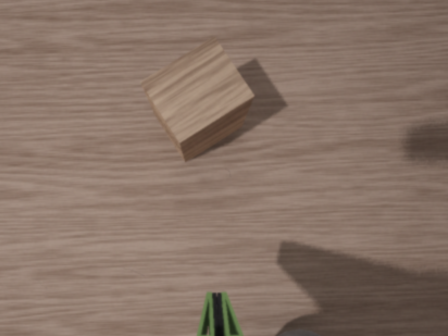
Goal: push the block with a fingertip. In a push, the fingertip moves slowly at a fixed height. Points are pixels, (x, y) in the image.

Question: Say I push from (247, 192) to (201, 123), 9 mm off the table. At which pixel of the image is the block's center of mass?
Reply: (197, 107)

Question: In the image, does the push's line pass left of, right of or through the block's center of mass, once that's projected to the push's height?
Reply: Through it

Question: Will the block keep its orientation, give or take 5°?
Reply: Yes.
